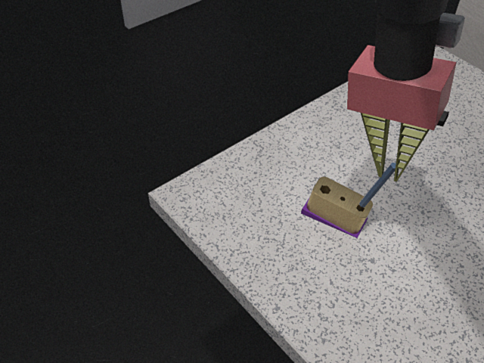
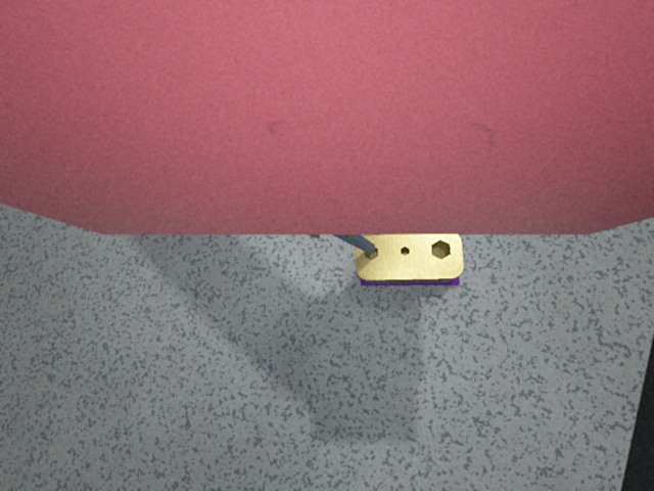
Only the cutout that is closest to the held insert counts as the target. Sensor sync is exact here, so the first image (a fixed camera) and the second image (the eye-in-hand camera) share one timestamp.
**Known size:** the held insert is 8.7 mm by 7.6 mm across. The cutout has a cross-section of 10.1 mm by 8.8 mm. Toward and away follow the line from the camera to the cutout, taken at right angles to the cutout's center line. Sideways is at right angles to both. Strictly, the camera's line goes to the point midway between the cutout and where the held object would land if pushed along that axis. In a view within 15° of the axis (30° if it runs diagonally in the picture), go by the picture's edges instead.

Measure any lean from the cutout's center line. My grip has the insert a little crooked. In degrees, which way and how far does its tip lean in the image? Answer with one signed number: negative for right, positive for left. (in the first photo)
8°

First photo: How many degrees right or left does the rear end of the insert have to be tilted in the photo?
8° left.

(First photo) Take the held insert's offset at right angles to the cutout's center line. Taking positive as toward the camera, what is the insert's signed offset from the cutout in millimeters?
+2 mm
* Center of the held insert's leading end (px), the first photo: [362, 204]
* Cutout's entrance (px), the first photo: [360, 208]
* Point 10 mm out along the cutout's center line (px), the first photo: [363, 203]
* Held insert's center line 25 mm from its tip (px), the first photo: [371, 192]
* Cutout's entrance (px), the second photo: [371, 252]
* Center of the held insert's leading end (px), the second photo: [369, 248]
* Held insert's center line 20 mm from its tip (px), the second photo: [361, 243]
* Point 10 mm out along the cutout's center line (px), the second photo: [369, 250]
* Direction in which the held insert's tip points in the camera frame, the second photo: [0.39, 0.16, 0.91]
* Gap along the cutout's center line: 10 mm
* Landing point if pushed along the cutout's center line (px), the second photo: [371, 250]
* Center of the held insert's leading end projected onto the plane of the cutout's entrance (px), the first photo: [359, 209]
